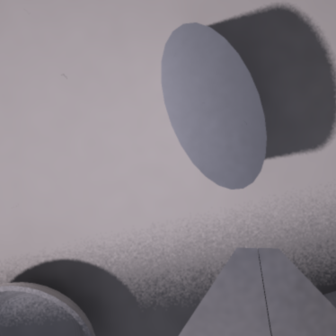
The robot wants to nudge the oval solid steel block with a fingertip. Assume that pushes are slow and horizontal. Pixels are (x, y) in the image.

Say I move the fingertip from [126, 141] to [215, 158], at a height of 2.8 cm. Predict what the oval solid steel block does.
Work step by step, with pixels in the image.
In the image, it goes mostly right.
The center of mass is at [216, 104].
The push's line passes below the center of mass.
Pushing right, below the center of mass, turns it counterclockwise.
Answer: It slides, and turns counterclockwise by about 35° (seen from above).
